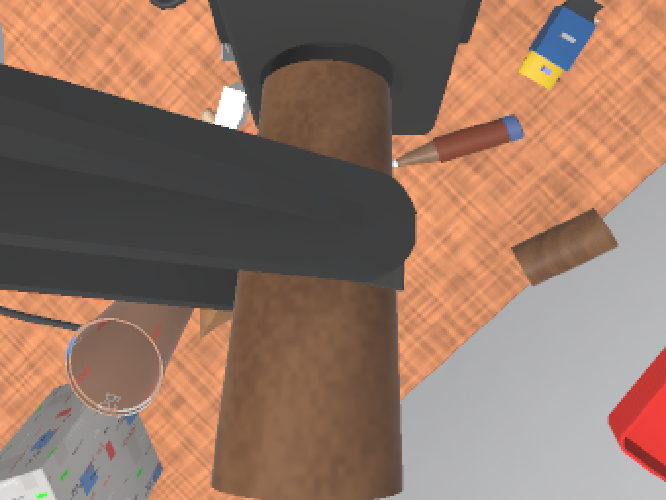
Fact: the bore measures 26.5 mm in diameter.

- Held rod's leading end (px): (326, 93)
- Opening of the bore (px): (331, 84)
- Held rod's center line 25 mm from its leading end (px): (320, 221)
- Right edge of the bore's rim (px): (394, 85)
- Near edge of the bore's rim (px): (332, 47)
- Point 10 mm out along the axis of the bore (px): (330, 128)
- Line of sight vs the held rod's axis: 62°
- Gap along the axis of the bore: 3.4 mm
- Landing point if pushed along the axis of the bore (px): (327, 79)
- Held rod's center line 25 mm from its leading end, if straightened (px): (323, 219)
